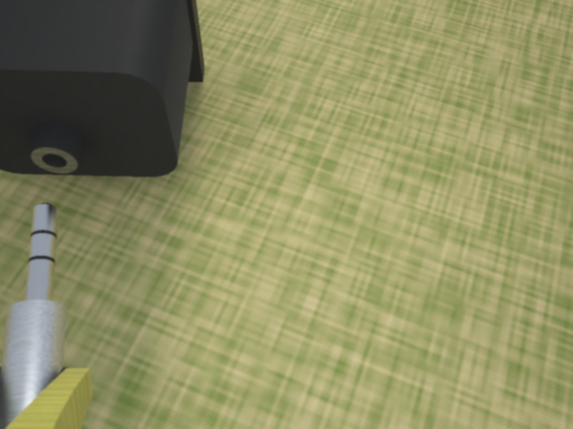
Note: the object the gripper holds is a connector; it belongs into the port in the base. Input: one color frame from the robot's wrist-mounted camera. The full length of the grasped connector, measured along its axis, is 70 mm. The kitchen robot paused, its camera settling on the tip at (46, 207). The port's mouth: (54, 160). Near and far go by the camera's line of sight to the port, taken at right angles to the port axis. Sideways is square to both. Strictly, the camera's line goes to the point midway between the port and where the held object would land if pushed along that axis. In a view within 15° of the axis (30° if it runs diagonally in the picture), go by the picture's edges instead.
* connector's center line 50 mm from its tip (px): (30, 392)
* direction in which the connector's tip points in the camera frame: [-0.15, -0.85, 0.50]
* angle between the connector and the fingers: 44°

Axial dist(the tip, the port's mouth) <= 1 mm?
no
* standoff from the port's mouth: 13 mm
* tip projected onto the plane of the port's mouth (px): (56, 169)

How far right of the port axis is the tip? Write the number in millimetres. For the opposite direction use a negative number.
1

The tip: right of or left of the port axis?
right

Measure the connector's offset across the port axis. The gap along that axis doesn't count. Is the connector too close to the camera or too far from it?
Too far

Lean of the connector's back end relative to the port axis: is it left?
no

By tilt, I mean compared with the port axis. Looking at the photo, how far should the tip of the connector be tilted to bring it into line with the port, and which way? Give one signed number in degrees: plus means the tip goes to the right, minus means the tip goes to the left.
8°
